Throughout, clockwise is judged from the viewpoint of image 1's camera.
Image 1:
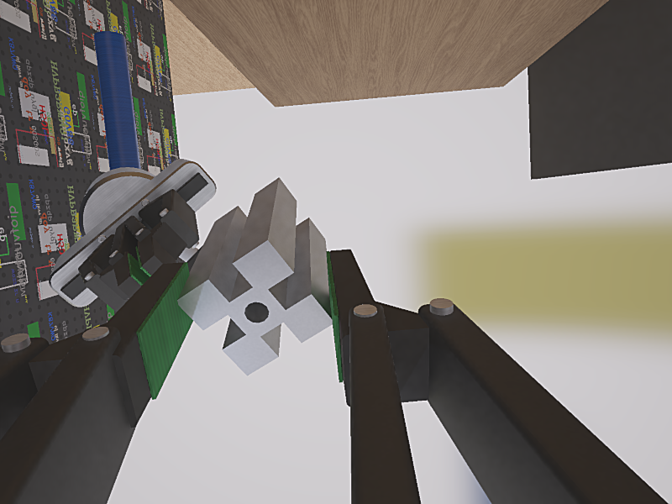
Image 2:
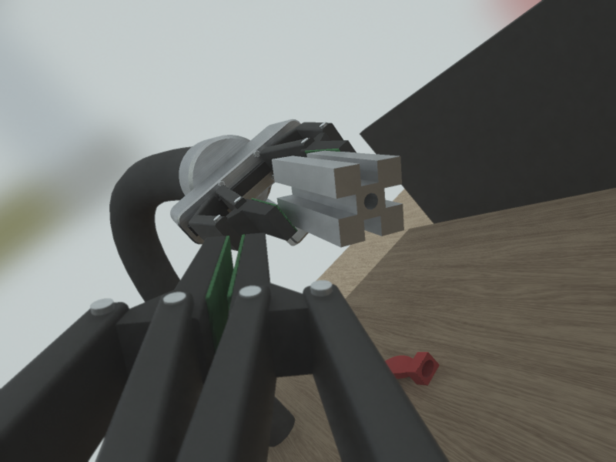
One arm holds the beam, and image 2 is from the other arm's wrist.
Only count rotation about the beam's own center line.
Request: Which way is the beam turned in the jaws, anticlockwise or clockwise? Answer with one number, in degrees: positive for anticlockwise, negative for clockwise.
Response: 30.5
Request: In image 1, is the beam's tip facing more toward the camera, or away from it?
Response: away
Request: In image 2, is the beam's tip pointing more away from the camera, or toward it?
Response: toward
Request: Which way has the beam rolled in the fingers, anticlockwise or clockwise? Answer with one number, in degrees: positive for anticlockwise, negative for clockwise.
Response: 30.5
